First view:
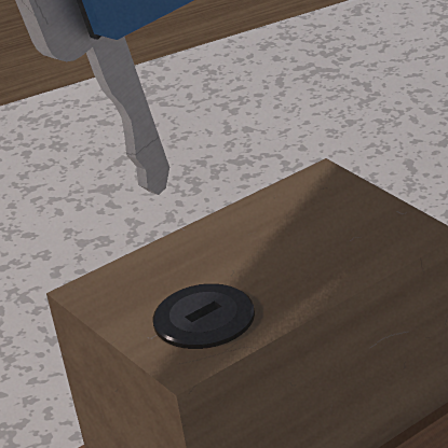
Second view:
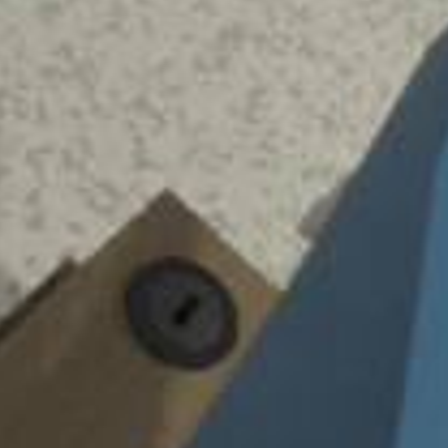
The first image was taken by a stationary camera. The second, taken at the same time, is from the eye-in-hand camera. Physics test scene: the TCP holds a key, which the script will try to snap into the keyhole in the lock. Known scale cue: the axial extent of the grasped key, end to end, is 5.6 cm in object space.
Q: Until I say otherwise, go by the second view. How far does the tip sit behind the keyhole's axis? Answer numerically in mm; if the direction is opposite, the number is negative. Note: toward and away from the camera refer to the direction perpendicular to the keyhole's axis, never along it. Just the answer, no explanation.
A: 4
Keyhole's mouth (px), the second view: (186, 311)
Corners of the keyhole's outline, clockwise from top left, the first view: (184, 317), (214, 301), (222, 306), (191, 322)
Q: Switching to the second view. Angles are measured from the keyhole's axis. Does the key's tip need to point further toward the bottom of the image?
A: No
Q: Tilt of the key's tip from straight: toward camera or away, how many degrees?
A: Toward, 9°
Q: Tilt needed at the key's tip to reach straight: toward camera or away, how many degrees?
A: Away, 9°
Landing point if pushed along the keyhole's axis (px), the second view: (207, 301)
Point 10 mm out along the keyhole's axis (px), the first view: (196, 268)
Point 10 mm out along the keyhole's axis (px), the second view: (217, 289)
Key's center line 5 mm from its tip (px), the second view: (324, 213)
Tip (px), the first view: (157, 190)
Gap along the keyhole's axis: 28 mm
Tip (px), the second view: (303, 232)
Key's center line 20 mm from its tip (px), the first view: (124, 98)
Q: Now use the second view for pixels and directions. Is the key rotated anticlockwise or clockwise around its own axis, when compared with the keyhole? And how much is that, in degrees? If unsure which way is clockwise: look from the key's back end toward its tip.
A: Anticlockwise, 14 degrees
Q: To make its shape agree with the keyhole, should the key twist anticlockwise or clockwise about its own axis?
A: Clockwise
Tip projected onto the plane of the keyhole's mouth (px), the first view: (180, 317)
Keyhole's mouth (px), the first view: (203, 311)
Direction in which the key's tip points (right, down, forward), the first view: [0.10, 0.69, 0.71]
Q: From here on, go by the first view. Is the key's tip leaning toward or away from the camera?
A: It's leaning away from the camera.
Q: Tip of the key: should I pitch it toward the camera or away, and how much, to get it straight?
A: Toward, 7°
